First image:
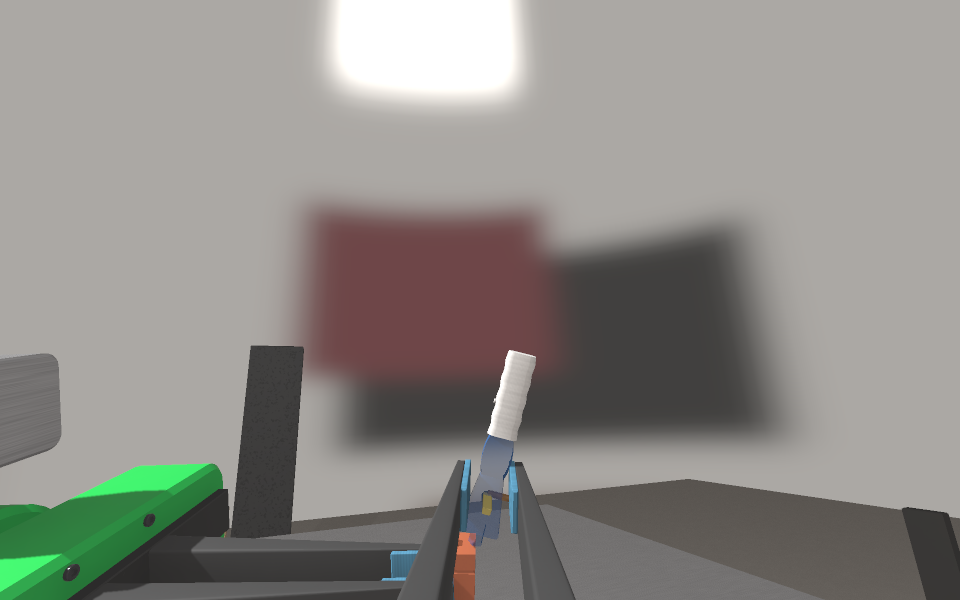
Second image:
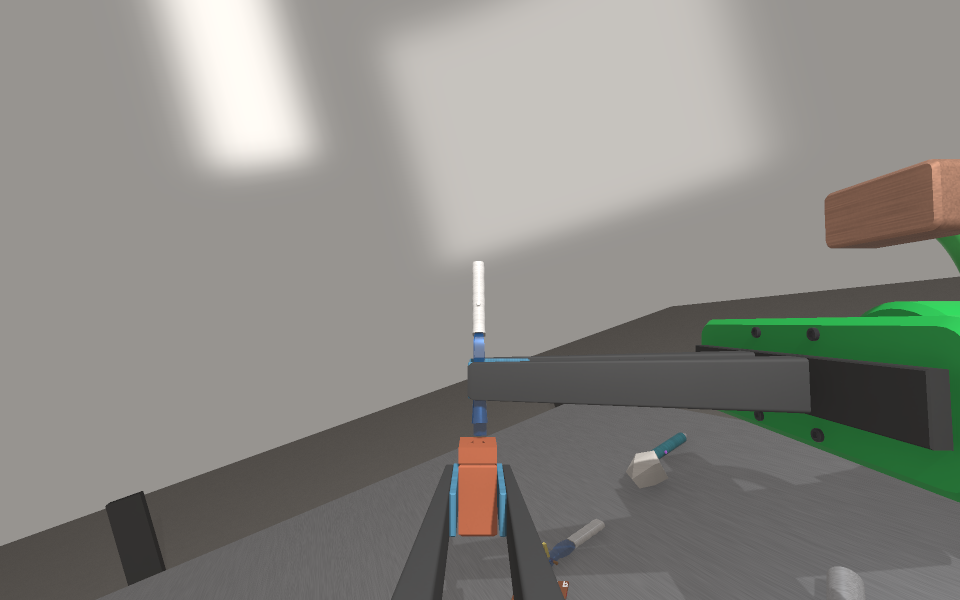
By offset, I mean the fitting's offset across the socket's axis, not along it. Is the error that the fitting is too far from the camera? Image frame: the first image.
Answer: No
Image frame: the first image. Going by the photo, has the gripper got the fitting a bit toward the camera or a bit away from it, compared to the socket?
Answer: A bit toward the camera, 1.1 mm.
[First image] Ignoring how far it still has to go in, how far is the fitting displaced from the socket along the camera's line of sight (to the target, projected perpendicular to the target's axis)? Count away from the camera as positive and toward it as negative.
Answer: -1.1 mm
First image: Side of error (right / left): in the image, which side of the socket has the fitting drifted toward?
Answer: Right
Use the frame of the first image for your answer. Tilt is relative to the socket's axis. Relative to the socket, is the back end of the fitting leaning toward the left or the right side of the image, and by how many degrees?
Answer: Toward the right side, 13.0 degrees
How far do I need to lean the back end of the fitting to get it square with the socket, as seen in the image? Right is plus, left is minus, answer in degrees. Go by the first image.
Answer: -13.0°
